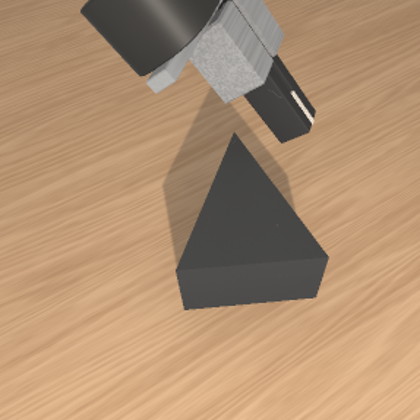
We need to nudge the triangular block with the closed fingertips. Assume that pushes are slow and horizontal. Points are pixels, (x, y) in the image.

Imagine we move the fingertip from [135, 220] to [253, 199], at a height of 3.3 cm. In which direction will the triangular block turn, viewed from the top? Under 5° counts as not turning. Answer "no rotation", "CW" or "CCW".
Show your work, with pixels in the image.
In the image, it goes mostly right.
The center of mass is at [245, 237]. Projected to the push's height, it's at [245, 220].
The push's line passes above the center of mass.
Pushing right, above the center of mass, turns it clockwise.
Answer: CW
